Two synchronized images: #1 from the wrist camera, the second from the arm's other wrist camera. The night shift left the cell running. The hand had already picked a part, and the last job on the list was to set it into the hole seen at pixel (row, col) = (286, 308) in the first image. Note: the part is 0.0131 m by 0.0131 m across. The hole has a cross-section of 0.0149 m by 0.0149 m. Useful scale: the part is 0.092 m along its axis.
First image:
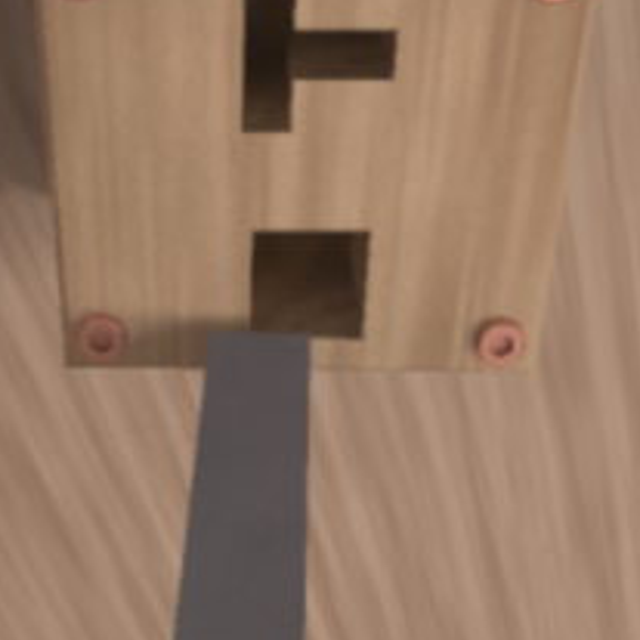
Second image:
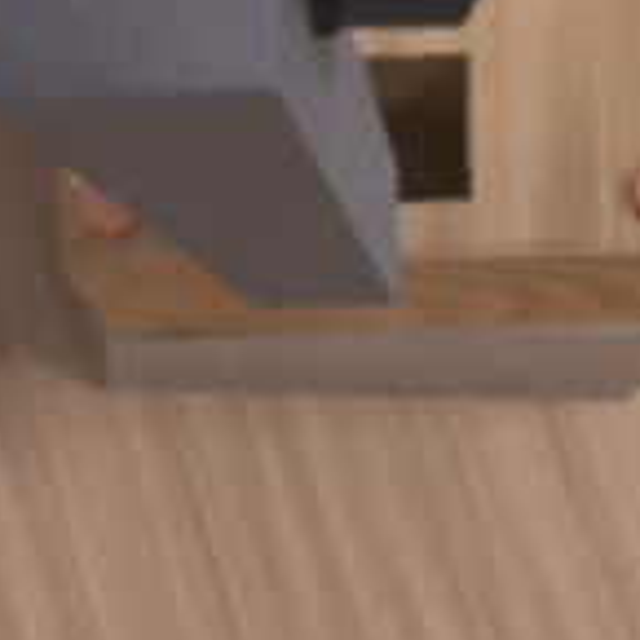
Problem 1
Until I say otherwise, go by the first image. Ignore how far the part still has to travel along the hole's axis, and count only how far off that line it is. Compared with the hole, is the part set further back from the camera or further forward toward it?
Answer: Further back
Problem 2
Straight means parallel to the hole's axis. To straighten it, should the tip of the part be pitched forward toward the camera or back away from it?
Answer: The tip should be pitched back away from the camera.
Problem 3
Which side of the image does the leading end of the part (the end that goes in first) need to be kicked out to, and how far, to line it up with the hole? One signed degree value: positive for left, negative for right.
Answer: 2°
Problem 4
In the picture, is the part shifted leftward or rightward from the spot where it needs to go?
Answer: It's shifted leftward.
